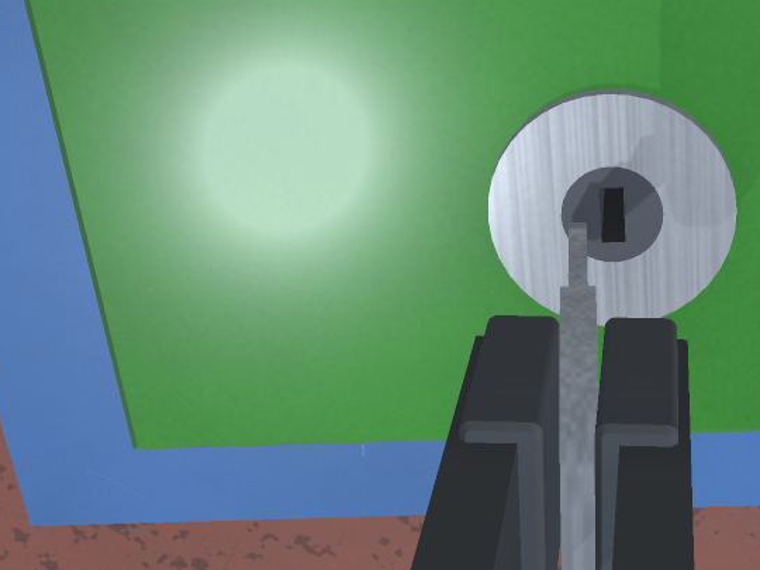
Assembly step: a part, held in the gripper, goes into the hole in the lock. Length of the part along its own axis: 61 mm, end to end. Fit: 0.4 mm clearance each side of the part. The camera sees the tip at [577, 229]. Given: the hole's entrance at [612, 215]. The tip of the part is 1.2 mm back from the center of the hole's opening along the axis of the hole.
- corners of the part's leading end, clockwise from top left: [568, 222], [586, 222], [586, 236], [568, 237]
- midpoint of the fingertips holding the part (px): [583, 427]
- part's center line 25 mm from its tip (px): [578, 331]
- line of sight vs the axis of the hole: 22°
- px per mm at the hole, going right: 8.4
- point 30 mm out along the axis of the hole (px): [607, 329]
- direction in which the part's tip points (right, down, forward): [-0.04, -0.50, 0.87]
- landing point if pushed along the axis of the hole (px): [578, 225]
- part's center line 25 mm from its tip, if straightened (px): [568, 324]

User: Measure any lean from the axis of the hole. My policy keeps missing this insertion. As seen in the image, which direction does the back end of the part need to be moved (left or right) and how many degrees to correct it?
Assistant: Left, 2 degrees

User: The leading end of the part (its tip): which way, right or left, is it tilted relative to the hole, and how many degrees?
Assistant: Left, 2°

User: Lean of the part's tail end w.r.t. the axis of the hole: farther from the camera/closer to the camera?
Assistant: farther

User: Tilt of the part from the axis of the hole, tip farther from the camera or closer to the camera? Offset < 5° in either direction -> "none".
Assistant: none

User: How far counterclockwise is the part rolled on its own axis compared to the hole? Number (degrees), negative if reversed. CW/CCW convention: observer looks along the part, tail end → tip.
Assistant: -3

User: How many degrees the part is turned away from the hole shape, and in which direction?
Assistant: 3° clockwise

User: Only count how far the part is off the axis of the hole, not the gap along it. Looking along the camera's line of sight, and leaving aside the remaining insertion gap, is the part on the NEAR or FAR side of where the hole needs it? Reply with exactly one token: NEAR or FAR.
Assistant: FAR

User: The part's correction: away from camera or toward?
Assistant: Toward the camera.
